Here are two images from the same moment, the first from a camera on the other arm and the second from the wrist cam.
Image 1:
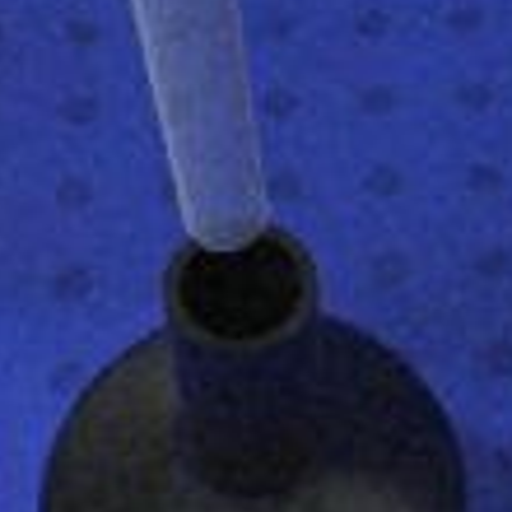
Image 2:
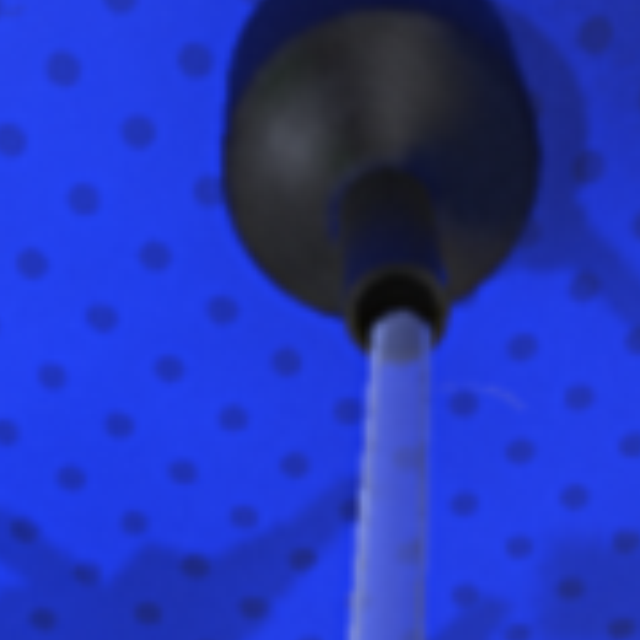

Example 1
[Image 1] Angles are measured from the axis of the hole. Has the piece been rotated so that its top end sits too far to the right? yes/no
no
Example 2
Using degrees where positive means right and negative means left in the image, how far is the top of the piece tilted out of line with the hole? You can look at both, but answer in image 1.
-3°
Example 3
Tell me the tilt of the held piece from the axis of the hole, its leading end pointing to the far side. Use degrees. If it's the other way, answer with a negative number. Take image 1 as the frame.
3
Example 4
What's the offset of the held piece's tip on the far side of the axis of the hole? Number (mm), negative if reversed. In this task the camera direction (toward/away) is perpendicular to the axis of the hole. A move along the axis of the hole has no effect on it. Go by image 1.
1.2
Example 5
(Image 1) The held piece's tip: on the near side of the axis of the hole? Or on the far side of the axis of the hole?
Far side
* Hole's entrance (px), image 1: [240, 284]
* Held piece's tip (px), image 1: [226, 214]
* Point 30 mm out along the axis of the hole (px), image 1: [226, 82]
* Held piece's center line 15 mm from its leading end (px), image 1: [207, 119]
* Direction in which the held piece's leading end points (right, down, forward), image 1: [-0.02, 0.54, 0.84]
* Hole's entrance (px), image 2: [396, 314]
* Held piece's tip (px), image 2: [402, 339]
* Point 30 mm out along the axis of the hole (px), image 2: [410, 433]
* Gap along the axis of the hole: 9.9 mm
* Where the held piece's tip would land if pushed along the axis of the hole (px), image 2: [398, 303]
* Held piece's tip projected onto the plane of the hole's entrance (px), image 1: [230, 274]
